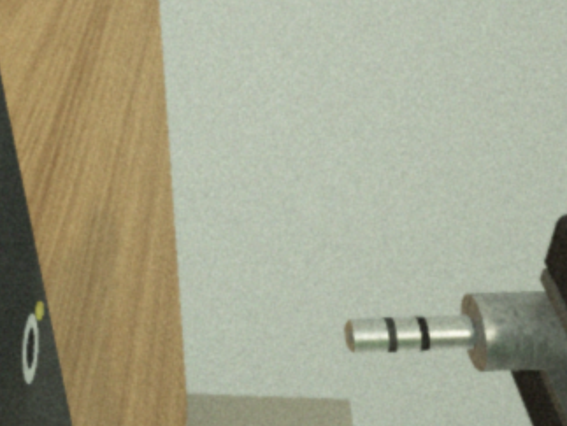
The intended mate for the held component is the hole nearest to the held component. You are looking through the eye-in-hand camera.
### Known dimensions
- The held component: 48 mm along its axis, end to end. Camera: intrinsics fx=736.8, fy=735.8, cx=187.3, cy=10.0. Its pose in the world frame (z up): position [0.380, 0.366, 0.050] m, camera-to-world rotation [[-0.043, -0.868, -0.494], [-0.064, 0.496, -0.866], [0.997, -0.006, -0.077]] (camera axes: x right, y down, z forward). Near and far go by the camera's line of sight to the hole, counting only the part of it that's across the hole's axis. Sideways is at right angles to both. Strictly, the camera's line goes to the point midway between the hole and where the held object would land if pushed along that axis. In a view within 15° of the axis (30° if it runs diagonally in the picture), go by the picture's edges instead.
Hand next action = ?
It's lined up and straight, so slide it straight in.
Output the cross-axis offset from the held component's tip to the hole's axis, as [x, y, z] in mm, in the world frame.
[-0.3, -0.1, 0.0]
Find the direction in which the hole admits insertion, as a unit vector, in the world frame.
[0.00, 0.07, -1.00]
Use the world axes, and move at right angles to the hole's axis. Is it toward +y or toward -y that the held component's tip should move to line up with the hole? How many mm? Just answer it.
0.1 mm -y
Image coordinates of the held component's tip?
[346, 336]
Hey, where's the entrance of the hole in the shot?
[30, 348]
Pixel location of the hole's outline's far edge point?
[34, 347]
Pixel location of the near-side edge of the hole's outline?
[25, 348]
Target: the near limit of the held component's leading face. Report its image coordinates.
[348, 336]
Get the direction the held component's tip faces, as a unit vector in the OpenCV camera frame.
[-1.00, 0.04, 0.01]
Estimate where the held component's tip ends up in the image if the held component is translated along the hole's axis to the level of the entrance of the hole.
[29, 347]
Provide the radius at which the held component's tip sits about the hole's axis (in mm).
0.4
